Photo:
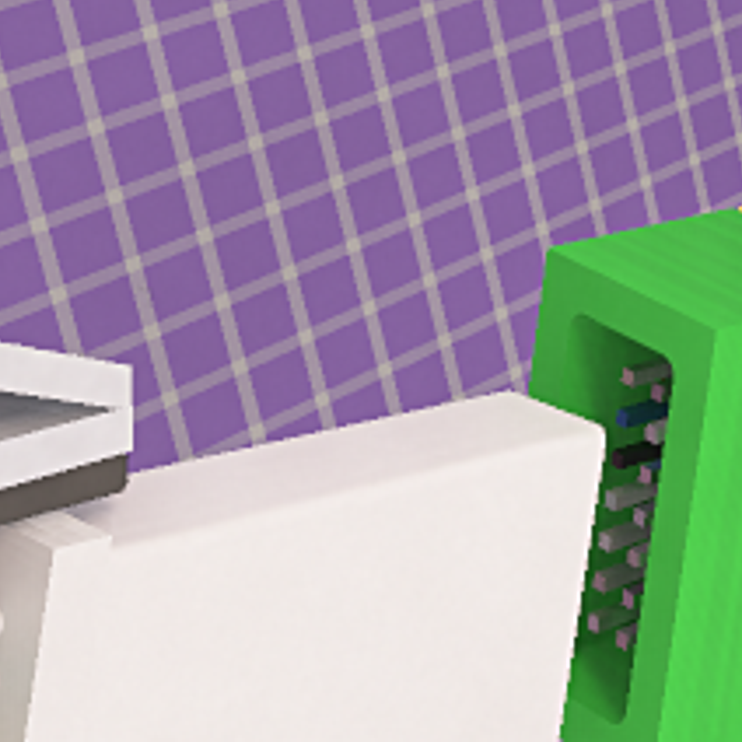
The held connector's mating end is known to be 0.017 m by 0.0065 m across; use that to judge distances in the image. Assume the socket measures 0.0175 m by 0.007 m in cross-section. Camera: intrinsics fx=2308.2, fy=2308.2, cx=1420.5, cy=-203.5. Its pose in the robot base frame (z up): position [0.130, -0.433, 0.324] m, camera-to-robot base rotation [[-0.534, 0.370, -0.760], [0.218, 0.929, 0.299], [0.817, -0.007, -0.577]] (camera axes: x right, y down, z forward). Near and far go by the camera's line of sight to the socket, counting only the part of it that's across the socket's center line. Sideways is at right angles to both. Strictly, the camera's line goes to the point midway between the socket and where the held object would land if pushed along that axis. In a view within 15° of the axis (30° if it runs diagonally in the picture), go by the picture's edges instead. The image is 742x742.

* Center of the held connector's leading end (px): [528, 597]
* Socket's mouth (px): [597, 518]
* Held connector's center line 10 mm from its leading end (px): [328, 662]
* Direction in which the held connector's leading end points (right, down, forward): [0.45, 0.05, 0.89]
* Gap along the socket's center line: 0.4 cm
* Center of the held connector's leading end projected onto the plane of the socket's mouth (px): [604, 570]
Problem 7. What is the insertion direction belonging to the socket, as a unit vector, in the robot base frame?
[-0.93, 0.35, -0.07]
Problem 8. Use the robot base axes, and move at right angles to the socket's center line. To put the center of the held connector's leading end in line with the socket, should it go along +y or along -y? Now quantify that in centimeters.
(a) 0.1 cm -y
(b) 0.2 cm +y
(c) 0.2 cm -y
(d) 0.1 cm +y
c
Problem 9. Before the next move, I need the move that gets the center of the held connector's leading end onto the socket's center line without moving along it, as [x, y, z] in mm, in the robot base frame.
[-0.8, -2.1, -0.4]
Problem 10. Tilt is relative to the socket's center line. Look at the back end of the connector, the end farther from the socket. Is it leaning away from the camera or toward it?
Toward it
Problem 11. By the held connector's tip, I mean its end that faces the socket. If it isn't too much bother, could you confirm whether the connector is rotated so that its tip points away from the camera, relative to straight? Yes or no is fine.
Yes
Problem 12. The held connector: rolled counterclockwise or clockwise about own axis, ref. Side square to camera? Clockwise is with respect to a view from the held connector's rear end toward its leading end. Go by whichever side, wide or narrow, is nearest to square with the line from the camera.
Clockwise
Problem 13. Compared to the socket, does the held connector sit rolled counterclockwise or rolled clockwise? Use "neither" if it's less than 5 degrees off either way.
neither
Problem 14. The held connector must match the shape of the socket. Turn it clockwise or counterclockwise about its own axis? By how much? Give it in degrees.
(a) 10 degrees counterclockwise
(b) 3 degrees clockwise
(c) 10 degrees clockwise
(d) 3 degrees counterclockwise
b
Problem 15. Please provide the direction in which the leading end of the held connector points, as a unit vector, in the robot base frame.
[-0.90, 0.41, -0.15]
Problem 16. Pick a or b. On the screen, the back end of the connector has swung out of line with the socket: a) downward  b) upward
b
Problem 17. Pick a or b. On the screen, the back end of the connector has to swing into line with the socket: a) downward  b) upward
a
